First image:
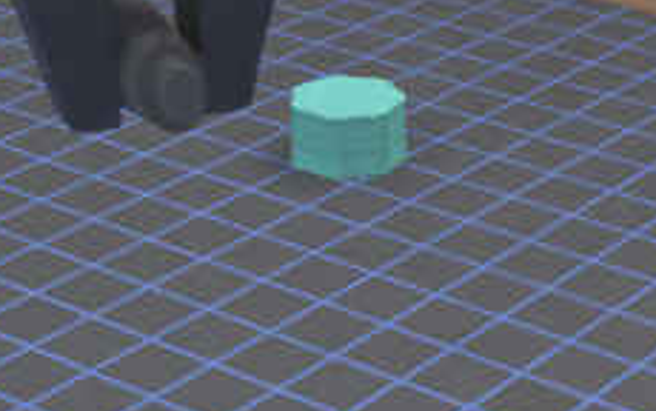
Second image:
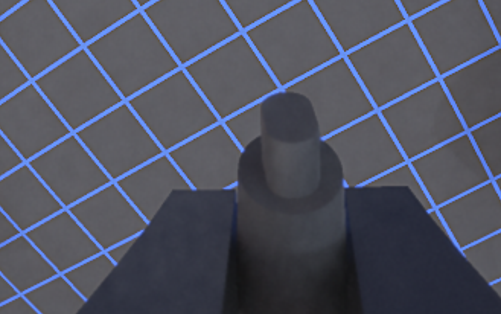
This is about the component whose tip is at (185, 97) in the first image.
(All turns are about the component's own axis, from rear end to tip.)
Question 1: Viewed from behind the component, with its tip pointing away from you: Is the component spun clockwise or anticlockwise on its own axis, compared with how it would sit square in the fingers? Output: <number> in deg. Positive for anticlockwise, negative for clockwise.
-8
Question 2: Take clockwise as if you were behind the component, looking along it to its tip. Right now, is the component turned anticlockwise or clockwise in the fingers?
clockwise
